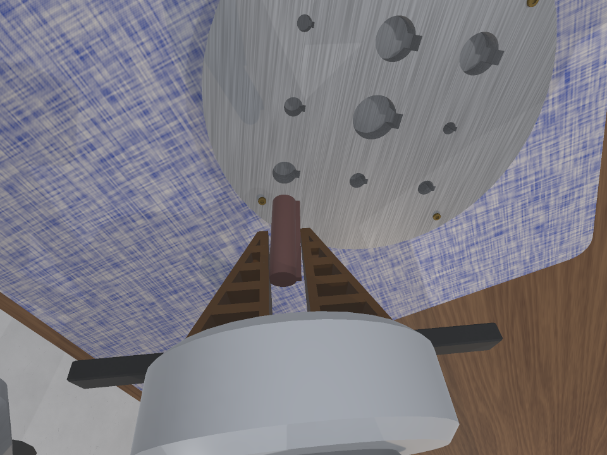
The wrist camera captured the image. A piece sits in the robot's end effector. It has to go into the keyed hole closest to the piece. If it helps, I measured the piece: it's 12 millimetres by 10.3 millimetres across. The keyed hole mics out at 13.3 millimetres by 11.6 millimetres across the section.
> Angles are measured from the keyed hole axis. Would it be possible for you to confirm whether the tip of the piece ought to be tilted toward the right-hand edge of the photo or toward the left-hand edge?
It ought to be tilted toward the left-hand edge.
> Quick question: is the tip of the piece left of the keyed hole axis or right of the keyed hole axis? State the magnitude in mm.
left, 1.3 mm
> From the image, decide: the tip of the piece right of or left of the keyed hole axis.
left
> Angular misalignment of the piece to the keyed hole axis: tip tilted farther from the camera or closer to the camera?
closer
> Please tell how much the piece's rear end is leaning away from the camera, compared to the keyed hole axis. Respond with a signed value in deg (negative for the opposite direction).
+16
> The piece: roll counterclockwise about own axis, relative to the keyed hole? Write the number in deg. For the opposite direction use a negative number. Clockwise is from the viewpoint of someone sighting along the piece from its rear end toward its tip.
+10
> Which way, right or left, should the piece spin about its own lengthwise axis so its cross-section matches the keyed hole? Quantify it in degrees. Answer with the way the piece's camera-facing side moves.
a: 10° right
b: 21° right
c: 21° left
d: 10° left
a
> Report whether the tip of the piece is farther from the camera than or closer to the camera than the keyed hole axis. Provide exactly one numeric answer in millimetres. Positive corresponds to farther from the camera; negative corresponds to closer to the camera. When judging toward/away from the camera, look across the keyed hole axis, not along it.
+4.2
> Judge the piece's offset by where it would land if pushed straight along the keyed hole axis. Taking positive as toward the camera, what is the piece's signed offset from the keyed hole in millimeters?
-4.2 mm
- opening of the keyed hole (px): (284, 172)
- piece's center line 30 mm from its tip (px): (283, 259)
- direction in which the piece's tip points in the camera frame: [-0.02, -0.77, 0.64]
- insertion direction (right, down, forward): [-0.09, -0.56, 0.82]
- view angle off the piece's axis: 46°
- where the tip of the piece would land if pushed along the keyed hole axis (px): (282, 180)
